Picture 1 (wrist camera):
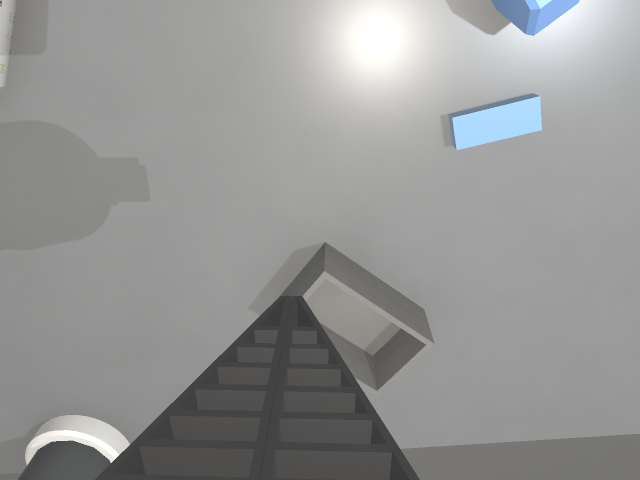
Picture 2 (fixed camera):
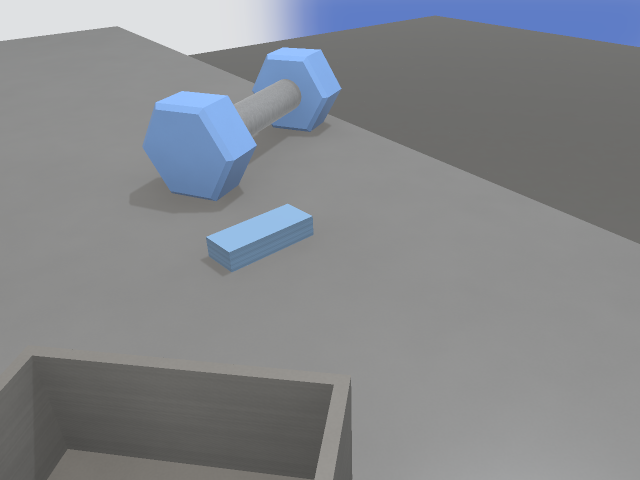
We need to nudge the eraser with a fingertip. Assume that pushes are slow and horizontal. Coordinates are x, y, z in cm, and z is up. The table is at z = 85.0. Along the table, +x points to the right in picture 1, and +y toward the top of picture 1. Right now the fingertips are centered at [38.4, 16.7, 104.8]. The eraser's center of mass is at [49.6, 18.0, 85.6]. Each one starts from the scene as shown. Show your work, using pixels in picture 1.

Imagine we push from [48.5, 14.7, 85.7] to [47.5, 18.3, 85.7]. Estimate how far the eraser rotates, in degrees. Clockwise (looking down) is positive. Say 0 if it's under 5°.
Center of mass: [494, 121]
Path: [469, 173] to [462, 116]
Looking along the push, its line passes 1.9 cm left of the center of mass.
Pushing on the left turns it clockwise.
Answer: 44

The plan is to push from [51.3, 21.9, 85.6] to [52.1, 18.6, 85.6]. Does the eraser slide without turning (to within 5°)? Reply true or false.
Center of mass: [494, 121]
Path: [536, 53] to [537, 112]
Looking along the push, its line passes 2.6 cm left of the center of mass.
Pushing on the left turns it clockwise.
Answer: false

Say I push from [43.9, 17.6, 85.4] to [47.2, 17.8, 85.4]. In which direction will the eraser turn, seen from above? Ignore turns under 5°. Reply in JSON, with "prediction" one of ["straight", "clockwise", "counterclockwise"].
Center of mass: [494, 121]
Path: [402, 127] to [455, 124]
The line of the push goes through the center of mass.
That leaves almost no lever to turn it.
Answer: {"prediction": "straight"}

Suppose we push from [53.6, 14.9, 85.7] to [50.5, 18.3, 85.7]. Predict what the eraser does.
Center of mass: [494, 121]
Path: [549, 171] to [510, 116]
Looking along the push, its line passes 0.9 cm right of the center of mass.
Pushing on the right turns it counterclockwise.
Answer: It slides, and turns counterclockwise by about 35° (seen from above).

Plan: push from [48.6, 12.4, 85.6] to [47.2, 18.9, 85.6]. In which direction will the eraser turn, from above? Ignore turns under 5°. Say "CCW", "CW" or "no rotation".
Center of mass: [494, 121]
Path: [467, 205] to [457, 107]
Looking along the push, its line passes 2.2 cm left of the center of mass.
Pushing on the left turns it clockwise.
Answer: CW
